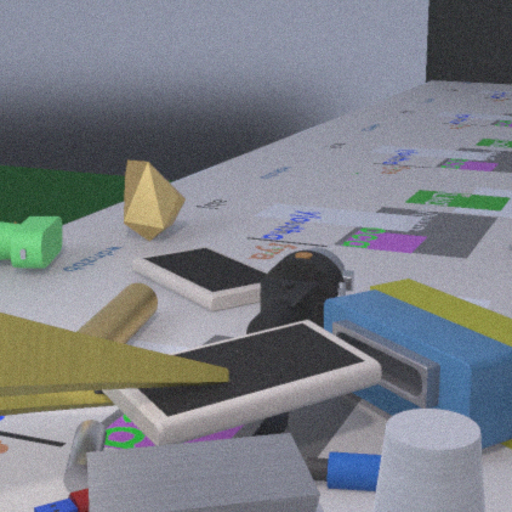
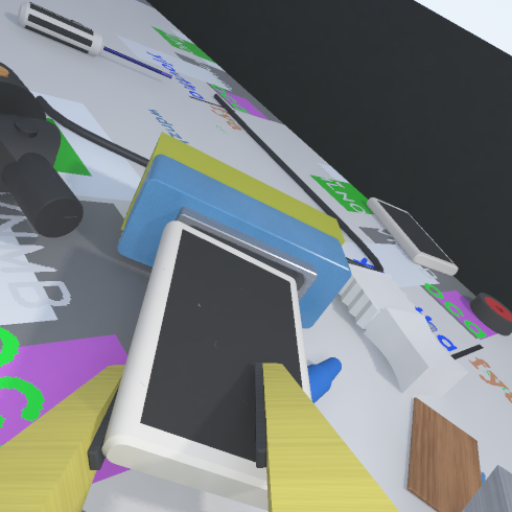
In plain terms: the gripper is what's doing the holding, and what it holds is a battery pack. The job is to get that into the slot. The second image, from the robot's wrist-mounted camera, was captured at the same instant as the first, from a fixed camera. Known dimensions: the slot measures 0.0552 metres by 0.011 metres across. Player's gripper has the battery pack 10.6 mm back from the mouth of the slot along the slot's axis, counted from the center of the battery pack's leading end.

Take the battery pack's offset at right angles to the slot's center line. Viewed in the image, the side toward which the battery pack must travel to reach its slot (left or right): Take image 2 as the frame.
Right
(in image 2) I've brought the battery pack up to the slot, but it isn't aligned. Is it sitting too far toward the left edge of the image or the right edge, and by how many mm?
The left edge, 4.3 mm
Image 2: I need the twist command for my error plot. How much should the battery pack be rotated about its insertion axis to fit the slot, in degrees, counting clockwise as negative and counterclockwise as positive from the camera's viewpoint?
2°
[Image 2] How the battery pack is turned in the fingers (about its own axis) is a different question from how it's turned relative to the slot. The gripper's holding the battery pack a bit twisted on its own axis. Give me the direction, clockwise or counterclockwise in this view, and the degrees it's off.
Clockwise, 31°
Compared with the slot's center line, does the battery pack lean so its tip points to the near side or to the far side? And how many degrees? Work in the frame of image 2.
1° to the near side
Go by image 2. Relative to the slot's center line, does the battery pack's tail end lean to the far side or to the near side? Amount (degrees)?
1° to the far side
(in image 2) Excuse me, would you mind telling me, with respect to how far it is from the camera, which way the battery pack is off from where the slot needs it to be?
Too near the camera
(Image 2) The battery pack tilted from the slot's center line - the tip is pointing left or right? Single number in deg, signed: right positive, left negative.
2
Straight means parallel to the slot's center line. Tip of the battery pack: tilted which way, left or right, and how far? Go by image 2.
2° to the right
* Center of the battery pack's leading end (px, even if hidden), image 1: (343, 350)
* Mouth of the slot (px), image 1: (375, 363)
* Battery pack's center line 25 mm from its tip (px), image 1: (289, 364)
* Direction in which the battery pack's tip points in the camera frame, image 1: [0.83, -0.15, 0.54]
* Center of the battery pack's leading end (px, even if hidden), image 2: (232, 258)
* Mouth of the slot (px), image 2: (243, 262)
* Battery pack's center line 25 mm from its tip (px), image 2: (230, 300)
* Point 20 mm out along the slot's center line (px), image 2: (244, 291)
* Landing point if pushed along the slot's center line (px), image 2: (231, 244)
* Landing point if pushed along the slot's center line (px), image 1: (364, 344)
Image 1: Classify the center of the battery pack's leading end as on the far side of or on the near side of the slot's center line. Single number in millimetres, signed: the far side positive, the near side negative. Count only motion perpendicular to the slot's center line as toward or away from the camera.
4.8
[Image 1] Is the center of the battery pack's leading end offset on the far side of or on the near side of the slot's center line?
Far side
